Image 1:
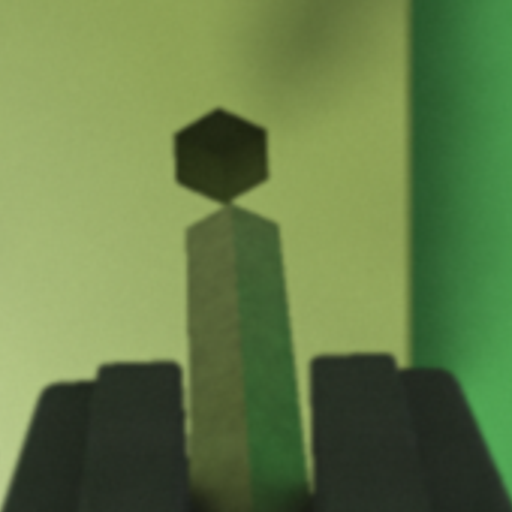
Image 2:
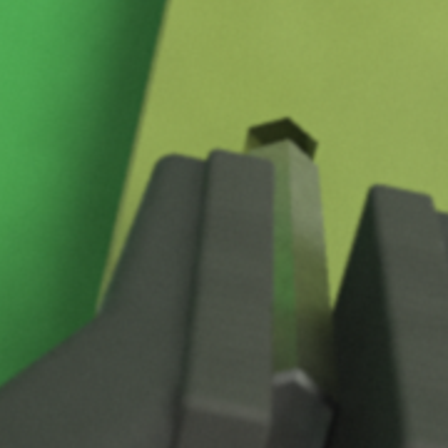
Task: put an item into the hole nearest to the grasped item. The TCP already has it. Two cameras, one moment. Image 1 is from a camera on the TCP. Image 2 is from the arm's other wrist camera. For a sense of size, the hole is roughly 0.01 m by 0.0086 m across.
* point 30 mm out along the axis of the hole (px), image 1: (227, 322)
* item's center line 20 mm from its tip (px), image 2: (280, 254)
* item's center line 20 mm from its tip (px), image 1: (242, 386)
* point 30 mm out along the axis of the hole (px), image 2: (278, 285)
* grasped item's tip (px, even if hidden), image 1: (233, 245)
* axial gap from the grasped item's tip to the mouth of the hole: 11.9 mm
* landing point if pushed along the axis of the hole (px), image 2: (278, 130)
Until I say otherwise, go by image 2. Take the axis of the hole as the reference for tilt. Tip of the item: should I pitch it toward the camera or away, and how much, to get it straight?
Toward, 4°
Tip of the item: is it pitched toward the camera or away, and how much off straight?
Away, 4°
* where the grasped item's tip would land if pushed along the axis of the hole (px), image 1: (230, 185)
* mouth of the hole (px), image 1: (221, 156)
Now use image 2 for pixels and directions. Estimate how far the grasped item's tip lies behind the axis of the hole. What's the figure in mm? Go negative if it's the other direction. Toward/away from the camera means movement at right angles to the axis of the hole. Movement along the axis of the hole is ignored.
-3.0
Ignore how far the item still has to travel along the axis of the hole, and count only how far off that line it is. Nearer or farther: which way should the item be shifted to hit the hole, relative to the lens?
Farther
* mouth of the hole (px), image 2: (278, 153)
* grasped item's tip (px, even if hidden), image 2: (278, 175)
